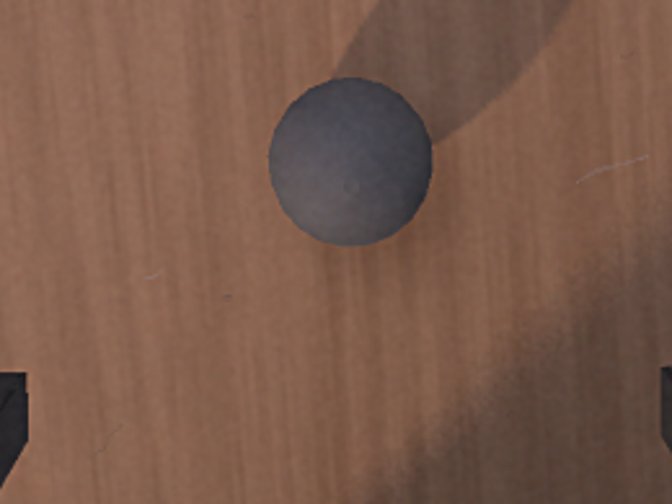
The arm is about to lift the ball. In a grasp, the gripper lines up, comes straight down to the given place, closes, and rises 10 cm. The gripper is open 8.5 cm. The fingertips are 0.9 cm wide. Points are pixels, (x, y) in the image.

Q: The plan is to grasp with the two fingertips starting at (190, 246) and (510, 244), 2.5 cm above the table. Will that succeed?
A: No.
